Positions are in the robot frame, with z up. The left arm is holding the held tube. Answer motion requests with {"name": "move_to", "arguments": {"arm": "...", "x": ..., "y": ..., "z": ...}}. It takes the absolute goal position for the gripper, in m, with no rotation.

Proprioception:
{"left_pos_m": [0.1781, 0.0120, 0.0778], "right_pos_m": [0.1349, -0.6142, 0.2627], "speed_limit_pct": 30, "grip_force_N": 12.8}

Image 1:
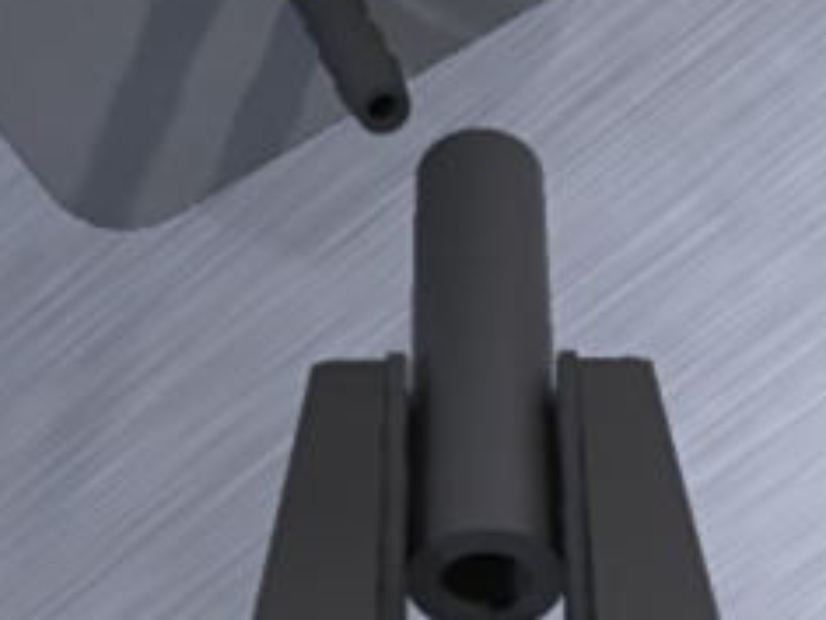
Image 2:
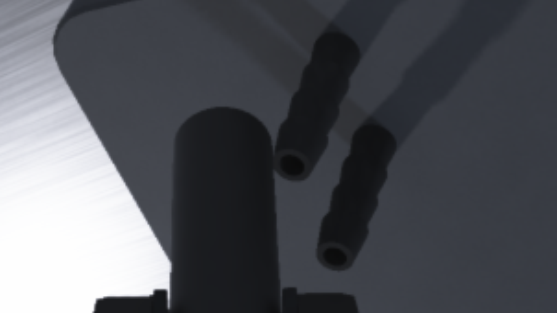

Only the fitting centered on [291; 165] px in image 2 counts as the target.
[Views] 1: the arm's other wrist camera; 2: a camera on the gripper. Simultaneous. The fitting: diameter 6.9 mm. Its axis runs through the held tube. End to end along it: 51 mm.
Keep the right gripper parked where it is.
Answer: {"name": "move_to", "arguments": {"arm": "right", "x": 0.1349, "y": -0.6142, "z": 0.2627}}
